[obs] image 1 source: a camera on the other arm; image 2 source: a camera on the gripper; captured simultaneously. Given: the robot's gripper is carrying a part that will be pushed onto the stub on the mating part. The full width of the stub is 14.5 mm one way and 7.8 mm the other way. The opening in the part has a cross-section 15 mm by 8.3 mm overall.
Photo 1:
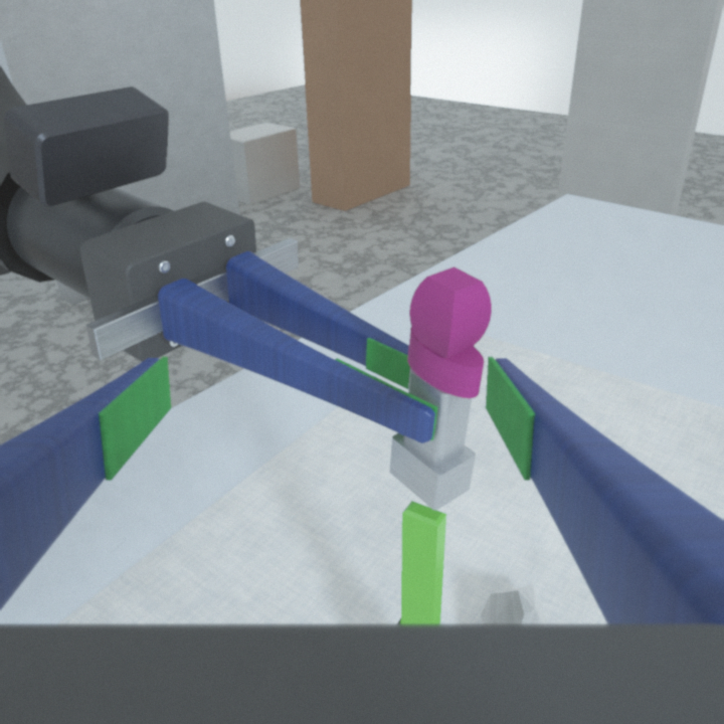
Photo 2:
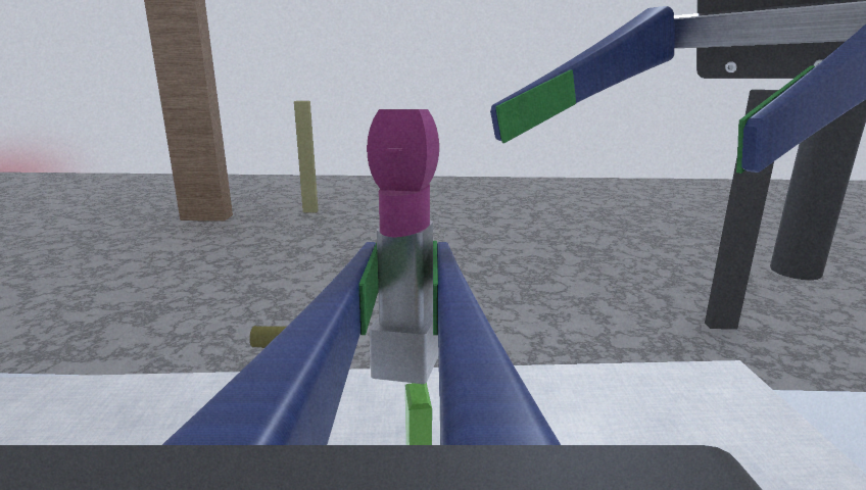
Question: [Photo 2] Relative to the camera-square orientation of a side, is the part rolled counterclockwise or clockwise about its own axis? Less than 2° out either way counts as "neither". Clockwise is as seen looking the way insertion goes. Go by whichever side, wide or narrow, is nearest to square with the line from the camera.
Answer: clockwise

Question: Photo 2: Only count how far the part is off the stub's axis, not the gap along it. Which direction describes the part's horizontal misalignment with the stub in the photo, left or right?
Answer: Left

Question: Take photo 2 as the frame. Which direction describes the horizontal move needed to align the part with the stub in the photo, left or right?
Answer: Right

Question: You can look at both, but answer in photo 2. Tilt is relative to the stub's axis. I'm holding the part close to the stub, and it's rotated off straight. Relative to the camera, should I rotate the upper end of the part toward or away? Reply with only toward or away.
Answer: toward

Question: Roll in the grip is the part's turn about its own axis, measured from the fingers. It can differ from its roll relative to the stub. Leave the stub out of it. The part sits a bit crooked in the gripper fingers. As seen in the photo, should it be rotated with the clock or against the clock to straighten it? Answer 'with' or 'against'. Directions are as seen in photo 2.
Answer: against

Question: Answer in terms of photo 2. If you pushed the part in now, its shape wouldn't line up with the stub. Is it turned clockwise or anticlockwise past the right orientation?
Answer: It's turned clockwise past it.

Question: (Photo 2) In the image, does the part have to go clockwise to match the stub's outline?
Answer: No.

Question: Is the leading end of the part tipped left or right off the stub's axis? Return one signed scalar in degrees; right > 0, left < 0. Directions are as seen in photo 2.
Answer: 0

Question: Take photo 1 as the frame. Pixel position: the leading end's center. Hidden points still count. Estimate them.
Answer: (429, 480)

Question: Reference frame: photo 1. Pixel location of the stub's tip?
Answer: (424, 510)

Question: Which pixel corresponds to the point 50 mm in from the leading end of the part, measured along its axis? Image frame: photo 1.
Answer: (443, 366)

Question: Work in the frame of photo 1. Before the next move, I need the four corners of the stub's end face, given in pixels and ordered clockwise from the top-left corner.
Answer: (413, 500), (442, 512), (436, 521), (406, 509)

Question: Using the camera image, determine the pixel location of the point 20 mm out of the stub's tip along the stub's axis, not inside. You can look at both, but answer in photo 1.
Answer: (425, 468)

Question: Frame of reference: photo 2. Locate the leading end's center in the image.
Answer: (407, 363)

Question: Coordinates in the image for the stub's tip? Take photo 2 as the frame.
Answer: (418, 392)

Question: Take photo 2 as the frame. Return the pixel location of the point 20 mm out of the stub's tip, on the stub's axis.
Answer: (417, 341)

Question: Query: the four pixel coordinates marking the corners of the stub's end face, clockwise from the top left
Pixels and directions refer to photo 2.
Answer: (408, 383), (423, 382), (427, 403), (412, 404)

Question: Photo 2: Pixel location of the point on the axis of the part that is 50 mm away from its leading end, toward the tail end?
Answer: (405, 215)

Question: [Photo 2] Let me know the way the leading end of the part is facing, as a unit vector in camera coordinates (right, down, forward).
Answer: [0.00, 0.97, 0.26]

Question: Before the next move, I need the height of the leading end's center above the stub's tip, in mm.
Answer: 12.0 mm

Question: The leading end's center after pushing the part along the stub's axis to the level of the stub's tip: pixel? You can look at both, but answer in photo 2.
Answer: (408, 394)

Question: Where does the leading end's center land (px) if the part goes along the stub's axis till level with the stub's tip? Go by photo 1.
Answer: (428, 505)

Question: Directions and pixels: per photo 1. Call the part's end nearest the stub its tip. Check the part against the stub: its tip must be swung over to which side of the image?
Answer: Right

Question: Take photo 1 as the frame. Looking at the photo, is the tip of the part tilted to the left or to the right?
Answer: To the left.

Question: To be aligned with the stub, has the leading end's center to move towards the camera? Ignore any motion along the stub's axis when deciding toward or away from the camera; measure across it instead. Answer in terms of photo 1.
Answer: yes

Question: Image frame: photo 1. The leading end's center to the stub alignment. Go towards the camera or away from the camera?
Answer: towards
